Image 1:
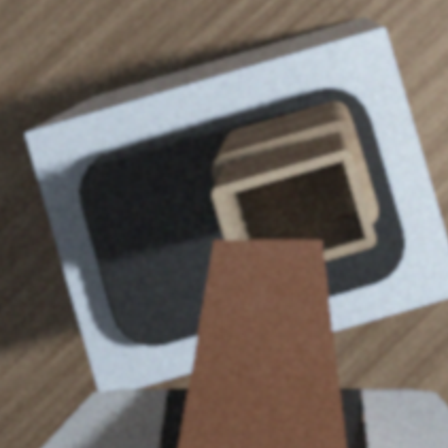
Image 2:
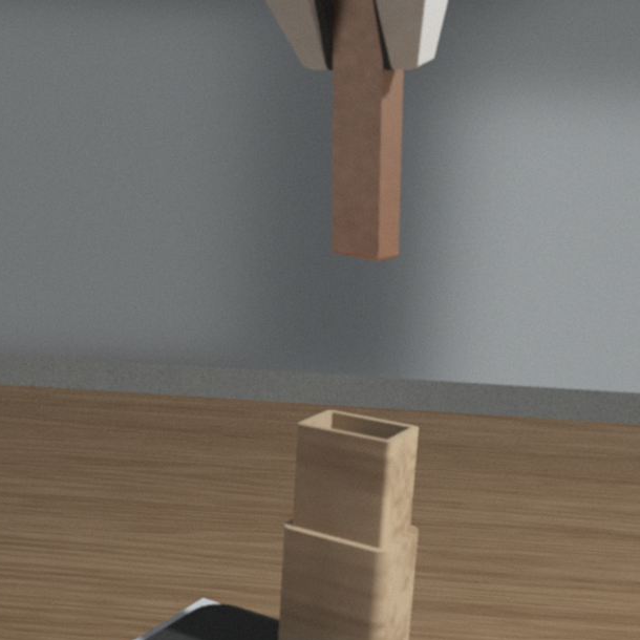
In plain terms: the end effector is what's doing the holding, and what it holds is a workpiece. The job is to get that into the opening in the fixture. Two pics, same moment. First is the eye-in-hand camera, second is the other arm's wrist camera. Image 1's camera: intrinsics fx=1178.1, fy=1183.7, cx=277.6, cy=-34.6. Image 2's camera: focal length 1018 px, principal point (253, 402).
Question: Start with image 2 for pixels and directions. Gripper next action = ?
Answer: Tilt the workpiece's rear end 3° right and 5° farther from the camera, pivoting on its tip. Twist it 16° counterclockwise, as seen from its rear end. Shift the workpiece 3.4 mm closer to the camera. Then push it straight in.
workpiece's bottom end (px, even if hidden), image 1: (268, 262)
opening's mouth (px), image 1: (294, 217)
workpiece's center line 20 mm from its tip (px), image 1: (266, 319)
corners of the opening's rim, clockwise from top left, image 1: (221, 195), (343, 160), (366, 239), (244, 274)
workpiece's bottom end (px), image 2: (364, 255)
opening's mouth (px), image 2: (358, 425)
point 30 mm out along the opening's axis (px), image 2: (367, 299)
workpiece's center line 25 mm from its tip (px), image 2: (366, 144)
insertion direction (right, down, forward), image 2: [-0.04, 0.97, 0.25]
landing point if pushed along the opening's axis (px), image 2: (353, 421)
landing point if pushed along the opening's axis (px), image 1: (275, 207)
